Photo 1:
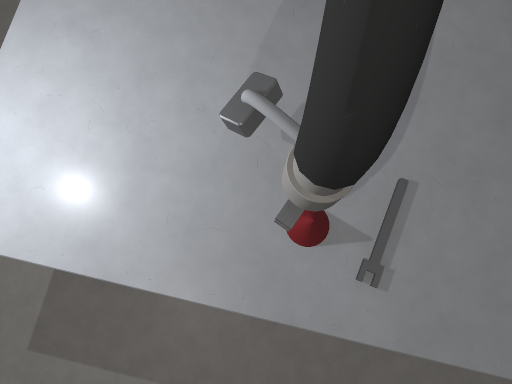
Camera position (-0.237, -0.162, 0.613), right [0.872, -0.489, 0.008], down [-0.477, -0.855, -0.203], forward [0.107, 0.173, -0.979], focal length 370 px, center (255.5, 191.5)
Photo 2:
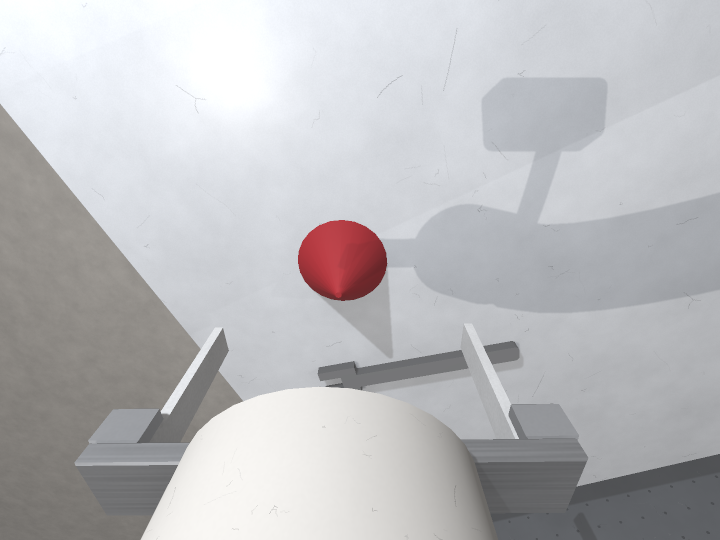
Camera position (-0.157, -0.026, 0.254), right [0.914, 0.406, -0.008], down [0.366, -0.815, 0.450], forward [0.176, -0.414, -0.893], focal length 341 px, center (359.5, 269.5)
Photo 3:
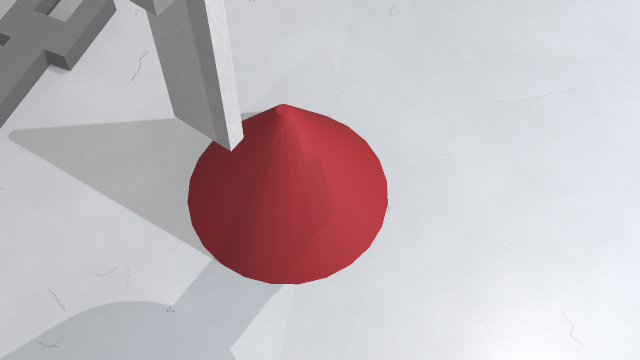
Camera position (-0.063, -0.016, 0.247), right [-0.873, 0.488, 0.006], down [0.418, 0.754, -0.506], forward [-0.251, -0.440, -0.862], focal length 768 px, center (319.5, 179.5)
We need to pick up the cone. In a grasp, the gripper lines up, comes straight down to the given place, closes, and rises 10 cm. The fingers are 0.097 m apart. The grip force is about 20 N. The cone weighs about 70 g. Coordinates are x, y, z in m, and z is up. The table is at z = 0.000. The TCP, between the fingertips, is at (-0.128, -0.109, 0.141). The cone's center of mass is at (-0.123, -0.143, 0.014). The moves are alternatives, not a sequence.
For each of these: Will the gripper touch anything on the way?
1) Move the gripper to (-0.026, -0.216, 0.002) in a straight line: Yes.
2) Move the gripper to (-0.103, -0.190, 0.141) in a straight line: No.
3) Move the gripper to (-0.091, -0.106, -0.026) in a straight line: Yes.
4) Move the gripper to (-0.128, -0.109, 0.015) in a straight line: No.
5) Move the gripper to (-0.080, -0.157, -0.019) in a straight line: Yes.
